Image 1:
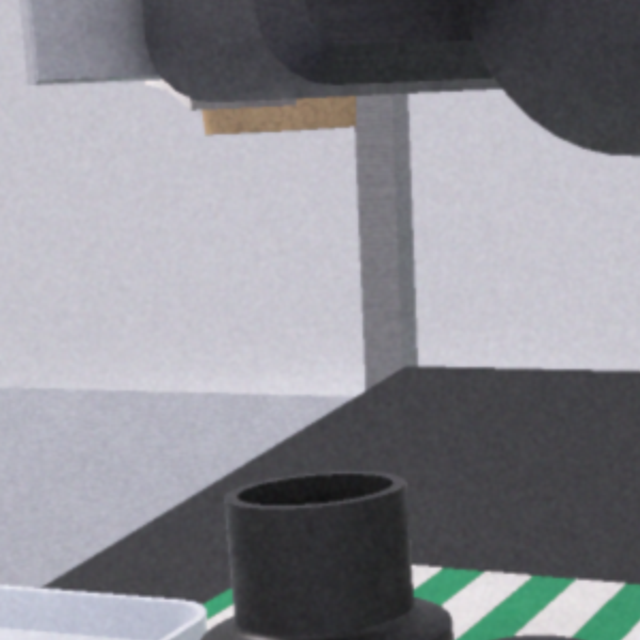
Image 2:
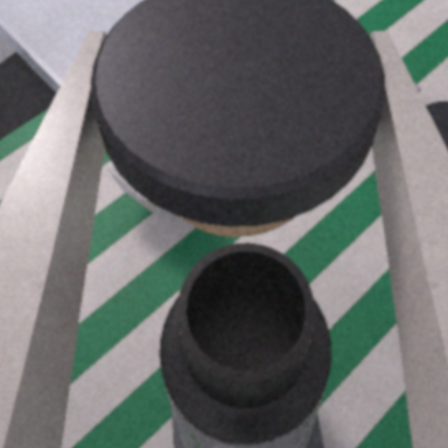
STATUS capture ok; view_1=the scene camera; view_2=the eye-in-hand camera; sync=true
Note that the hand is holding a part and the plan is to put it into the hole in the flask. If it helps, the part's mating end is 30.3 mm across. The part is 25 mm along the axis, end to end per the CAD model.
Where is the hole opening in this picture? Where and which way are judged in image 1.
(315, 489)
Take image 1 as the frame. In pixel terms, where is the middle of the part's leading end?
(281, 130)
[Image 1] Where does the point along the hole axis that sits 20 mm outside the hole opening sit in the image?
(307, 389)
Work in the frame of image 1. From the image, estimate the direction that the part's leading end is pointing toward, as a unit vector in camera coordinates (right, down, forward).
[0.06, 0.99, 0.11]
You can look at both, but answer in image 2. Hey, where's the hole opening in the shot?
(246, 307)
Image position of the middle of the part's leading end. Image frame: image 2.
(238, 160)
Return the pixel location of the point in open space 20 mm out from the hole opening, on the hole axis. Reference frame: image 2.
(246, 274)
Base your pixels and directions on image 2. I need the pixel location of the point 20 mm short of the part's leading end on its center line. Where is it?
(238, 85)
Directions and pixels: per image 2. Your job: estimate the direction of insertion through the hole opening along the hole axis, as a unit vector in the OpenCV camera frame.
[0.00, 0.66, 0.75]
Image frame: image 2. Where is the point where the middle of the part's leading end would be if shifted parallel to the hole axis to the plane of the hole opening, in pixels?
(239, 313)
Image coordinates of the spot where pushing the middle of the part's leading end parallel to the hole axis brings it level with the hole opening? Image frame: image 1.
(310, 491)
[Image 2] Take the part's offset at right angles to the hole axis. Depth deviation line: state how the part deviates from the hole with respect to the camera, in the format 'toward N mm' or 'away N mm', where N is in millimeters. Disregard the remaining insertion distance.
toward 1.7 mm
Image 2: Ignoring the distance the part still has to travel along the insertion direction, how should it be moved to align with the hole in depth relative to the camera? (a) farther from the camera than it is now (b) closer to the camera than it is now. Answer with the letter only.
a
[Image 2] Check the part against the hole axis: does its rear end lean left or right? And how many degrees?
0°
